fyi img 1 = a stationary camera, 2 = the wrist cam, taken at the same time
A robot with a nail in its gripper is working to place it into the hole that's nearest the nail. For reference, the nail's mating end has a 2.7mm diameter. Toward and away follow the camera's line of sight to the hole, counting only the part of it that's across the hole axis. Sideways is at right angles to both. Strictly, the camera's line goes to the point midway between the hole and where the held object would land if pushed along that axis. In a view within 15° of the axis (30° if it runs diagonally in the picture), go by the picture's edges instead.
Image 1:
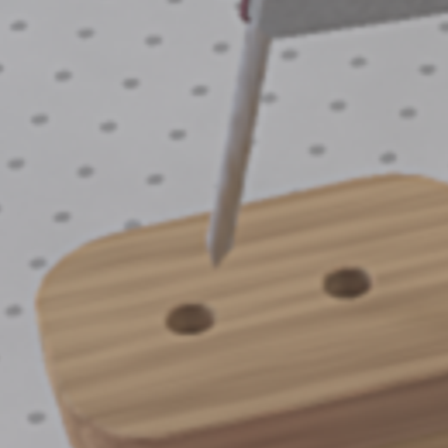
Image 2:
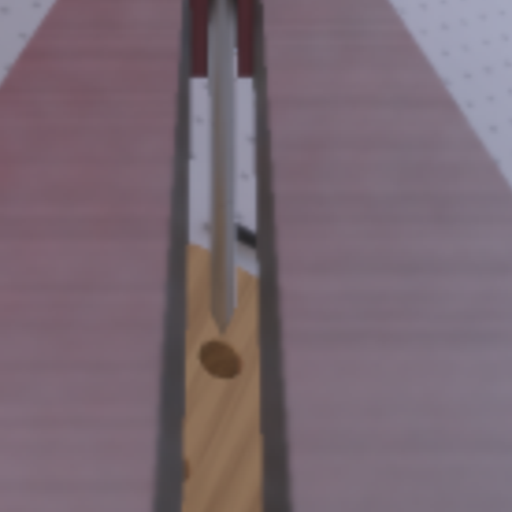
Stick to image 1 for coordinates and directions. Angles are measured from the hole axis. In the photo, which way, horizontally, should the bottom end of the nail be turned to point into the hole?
Right
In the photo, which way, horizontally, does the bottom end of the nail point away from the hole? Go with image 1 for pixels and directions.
Left
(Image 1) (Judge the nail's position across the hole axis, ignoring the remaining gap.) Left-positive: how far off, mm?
-3 mm
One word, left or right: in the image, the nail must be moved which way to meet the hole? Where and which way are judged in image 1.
left
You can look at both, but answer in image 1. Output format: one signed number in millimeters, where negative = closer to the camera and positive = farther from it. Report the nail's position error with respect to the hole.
-1
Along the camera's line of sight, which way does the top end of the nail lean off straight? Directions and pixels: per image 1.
Toward the camera
